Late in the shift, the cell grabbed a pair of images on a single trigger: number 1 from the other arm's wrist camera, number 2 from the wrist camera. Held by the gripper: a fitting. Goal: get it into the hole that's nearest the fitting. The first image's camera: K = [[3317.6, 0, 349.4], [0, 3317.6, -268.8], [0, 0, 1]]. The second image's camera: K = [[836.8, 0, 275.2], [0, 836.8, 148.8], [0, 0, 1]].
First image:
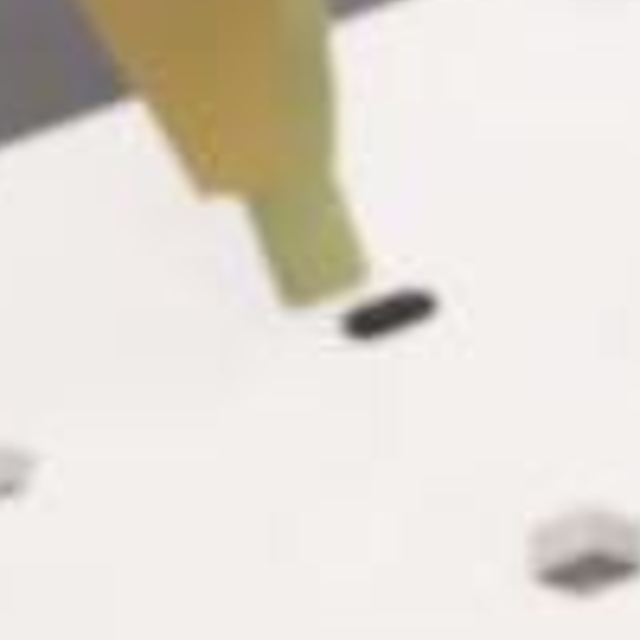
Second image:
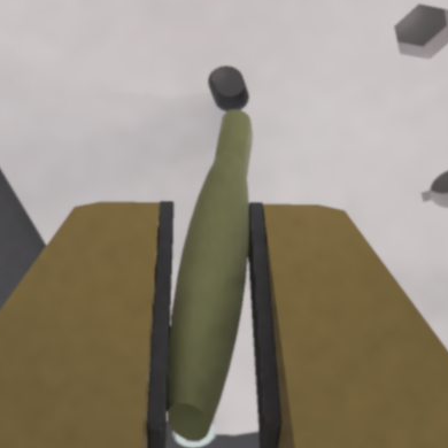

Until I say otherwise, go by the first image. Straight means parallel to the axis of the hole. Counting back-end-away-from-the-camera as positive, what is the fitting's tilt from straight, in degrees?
10 degrees
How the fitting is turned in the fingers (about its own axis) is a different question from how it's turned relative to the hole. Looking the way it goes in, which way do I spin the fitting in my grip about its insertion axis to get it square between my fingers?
Clockwise
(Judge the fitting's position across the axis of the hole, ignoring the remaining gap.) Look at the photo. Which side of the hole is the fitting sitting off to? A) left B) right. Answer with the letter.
A
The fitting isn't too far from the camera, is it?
No, it isn't.
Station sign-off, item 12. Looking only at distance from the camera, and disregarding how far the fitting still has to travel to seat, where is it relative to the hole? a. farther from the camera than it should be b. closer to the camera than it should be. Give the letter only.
b
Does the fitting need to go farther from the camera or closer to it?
Farther from the camera, by 1 mm.
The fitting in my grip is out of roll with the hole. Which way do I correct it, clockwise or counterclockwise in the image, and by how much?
Counterclockwise, by 11°.
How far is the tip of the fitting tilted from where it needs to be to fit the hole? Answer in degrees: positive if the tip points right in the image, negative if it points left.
+9°
